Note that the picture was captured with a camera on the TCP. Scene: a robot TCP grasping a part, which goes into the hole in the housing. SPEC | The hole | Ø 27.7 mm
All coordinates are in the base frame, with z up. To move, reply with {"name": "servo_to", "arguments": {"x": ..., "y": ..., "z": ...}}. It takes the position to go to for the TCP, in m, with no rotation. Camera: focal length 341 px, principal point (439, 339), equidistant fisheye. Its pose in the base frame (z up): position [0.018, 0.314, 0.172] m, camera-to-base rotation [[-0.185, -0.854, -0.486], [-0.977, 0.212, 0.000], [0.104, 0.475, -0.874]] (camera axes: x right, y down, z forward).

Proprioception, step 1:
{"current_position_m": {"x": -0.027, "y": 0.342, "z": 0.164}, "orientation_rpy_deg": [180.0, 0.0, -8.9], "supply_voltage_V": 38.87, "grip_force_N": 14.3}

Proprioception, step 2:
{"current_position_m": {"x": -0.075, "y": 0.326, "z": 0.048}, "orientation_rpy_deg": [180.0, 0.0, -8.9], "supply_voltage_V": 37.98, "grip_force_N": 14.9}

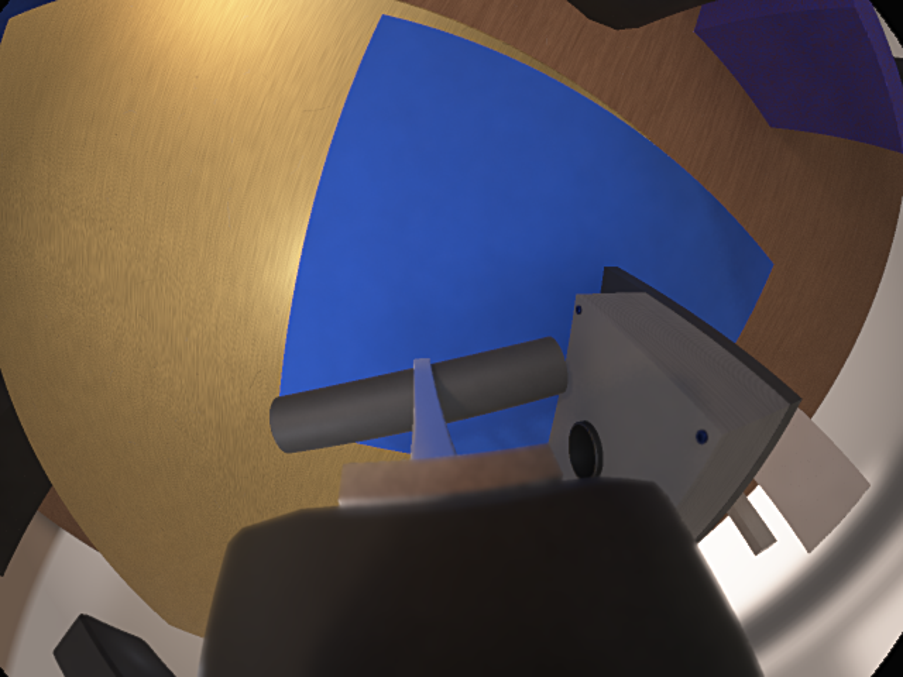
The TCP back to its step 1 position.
{"name": "servo_to", "arguments": {"x": -0.027, "y": 0.342, "z": 0.164}}
